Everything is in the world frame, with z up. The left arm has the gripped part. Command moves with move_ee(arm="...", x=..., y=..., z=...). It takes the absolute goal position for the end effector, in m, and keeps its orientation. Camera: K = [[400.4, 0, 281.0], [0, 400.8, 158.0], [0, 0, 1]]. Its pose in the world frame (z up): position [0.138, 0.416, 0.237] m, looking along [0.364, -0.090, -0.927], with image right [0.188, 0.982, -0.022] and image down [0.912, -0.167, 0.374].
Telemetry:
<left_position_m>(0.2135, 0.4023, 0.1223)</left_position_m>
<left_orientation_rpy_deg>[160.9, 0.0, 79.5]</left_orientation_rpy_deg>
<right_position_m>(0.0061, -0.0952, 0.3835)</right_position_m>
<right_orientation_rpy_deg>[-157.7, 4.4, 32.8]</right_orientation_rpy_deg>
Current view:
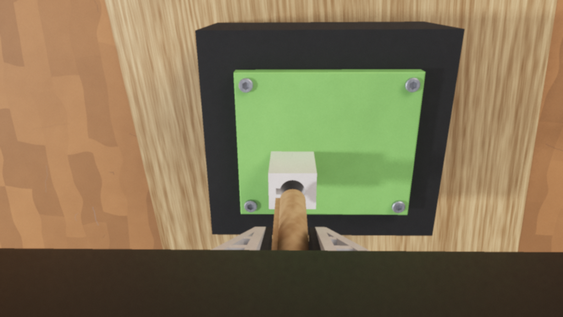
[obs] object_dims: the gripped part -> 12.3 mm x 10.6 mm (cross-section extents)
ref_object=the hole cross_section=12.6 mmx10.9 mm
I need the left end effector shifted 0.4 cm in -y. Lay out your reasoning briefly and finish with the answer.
Now at (0.2135, 0.4023, 0.1223)
Move by (0.0000, -0.0040, 0.0000)
x: 0.2135 + 0.0000 = 0.2135
y: 0.4023 - 0.0040 = 0.3983
z: 0.1223 + 0.0000 = 0.1223
So: move_ee(arm="left", x=0.2135, y=0.3983, z=0.1223)
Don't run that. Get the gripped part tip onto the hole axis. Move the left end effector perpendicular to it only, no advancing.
move_ee(arm="left", x=0.2135, y=0.4023, z=0.1223)
